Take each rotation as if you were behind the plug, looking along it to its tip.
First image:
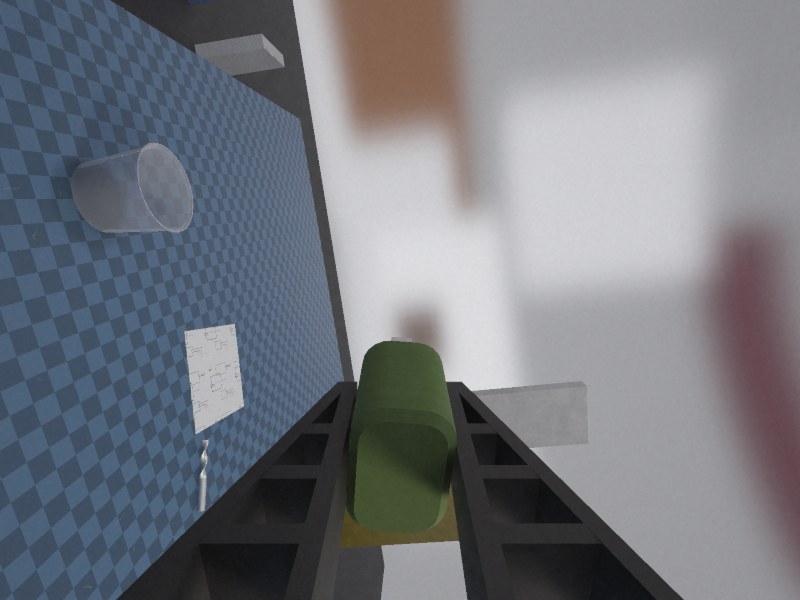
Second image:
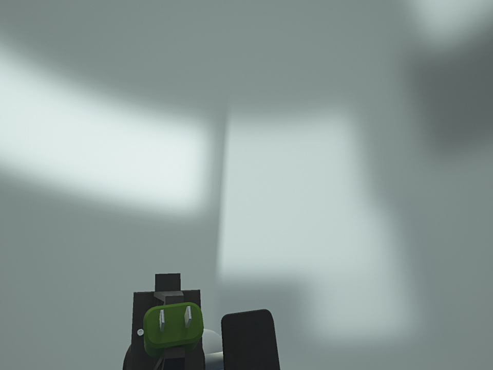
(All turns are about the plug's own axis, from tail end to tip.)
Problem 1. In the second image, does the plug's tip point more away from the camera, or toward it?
toward

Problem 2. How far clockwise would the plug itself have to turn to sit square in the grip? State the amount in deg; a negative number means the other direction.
-5
